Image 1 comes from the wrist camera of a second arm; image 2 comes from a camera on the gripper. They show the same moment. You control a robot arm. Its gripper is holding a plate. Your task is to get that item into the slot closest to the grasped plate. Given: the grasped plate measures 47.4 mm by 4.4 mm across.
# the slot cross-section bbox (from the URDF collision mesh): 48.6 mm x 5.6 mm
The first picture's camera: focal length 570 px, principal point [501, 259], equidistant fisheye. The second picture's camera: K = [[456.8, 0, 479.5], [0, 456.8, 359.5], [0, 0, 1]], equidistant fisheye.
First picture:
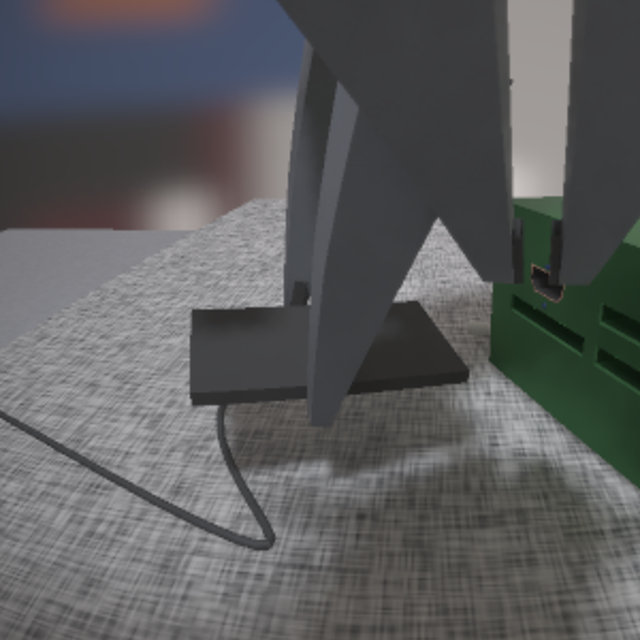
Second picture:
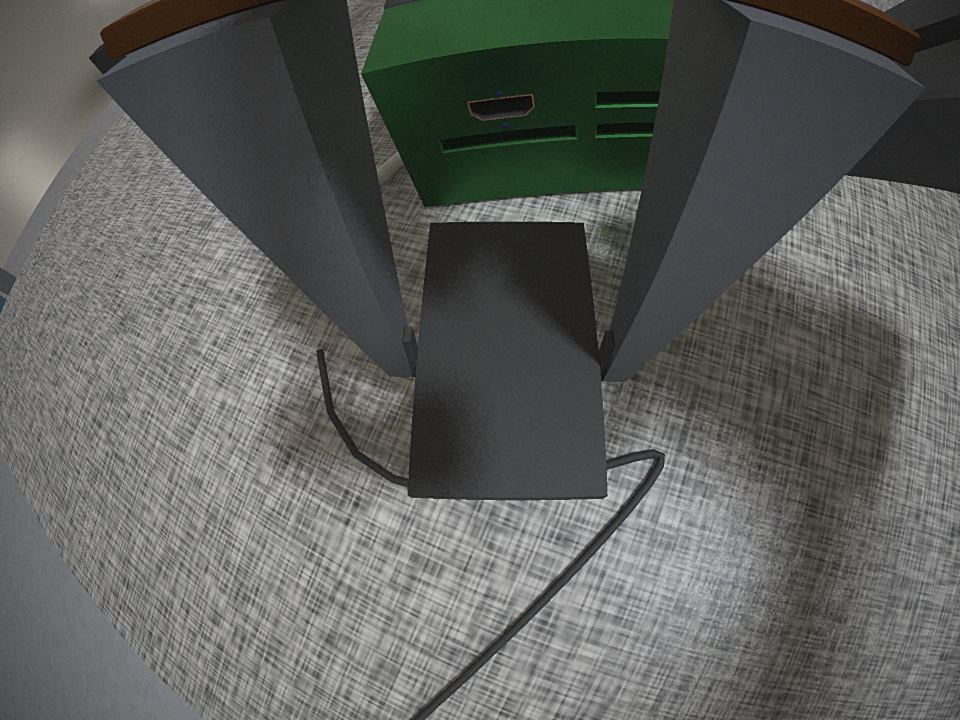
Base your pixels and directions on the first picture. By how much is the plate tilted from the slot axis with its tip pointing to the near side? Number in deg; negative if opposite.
-2

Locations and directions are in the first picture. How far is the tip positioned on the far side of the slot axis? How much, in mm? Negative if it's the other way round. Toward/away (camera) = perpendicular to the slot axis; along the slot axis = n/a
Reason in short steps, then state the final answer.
The first picture: tip at [440, 337], slot at [543, 322]
The second picture: tip at [506, 225], slot at [508, 138]
Let g be the gap along the axis, d the offset away from the first picture's camera, and s the offset downward in the first picture
s ≈ 0.3 mm
In the first picture it looks 34.6 mm out along the axis: 0.86 g + 0.52 d = 34.6
In the second picture it looks -1.2 mm across the axis (right is positive): -0.86 d + 0.52 s = -1.2
Solving: g = 39.3 mm, d = 1.6 mm
Answer: 1.6

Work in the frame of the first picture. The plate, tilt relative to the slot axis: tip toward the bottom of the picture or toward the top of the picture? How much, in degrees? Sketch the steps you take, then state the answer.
Tip at [440, 337]
50 mm back along its center line: [291, 348]
If it were straight, that would be at [291, 356]
The difference has a component of 8.9 px toward the top of the picture
At about 3.26 px/mm, that's 8.9 / 3.26 = 2.7 mm
Its back end leans asin(2.7 / 50) = 3° that way, so its tip points toward the bottom of the picture
Answer: Down, 3°

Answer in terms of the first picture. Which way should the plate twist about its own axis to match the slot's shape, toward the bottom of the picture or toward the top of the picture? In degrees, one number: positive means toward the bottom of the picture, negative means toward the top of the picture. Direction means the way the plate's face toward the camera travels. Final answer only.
-8
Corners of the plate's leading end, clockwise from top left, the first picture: [418, 300], [470, 370], [468, 382], [416, 311]
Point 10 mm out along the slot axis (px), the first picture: [519, 325]
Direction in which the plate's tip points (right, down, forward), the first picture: [0.88, -0.02, 0.48]
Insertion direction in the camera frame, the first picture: [0.88, -0.07, 0.46]
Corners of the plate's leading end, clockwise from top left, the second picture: [430, 222], [583, 222], [581, 231], [432, 231]
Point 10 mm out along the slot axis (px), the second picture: [508, 157]
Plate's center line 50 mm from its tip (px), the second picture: [508, 376]
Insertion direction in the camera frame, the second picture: [0.01, -0.94, 0.34]
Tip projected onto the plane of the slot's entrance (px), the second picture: [504, 140]
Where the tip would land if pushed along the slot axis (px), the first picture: [541, 323]

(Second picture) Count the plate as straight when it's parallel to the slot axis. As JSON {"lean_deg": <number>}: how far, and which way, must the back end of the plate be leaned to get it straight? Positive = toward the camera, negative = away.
{"lean_deg": -3}
